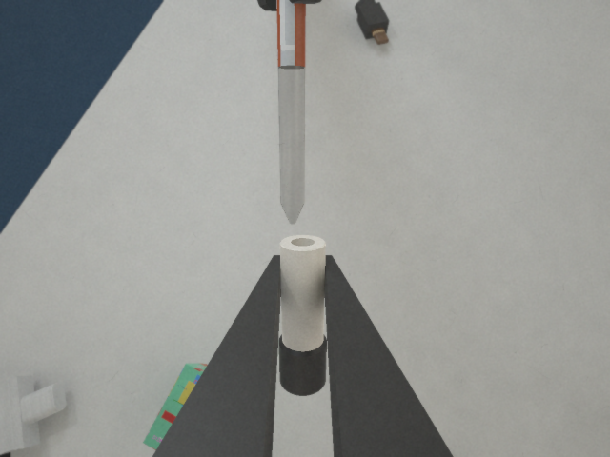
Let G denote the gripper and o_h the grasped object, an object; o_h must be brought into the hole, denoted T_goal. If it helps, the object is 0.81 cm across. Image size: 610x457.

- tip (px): (292, 223)
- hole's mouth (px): (302, 241)
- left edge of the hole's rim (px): (290, 242)
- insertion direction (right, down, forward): [0.00, 0.95, 0.31]
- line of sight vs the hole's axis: 70°
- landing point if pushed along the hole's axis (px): (292, 254)
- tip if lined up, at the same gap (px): (302, 213)
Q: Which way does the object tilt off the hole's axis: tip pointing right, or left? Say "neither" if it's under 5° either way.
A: neither
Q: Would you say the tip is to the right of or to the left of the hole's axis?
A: left
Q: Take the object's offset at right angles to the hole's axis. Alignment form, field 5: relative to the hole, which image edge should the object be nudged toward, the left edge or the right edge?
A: Right edge
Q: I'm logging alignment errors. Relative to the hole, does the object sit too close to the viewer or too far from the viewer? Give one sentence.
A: It sits too close to the viewer.
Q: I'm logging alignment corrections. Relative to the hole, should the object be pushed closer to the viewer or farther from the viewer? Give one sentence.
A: It should be pushed farther from the viewer.
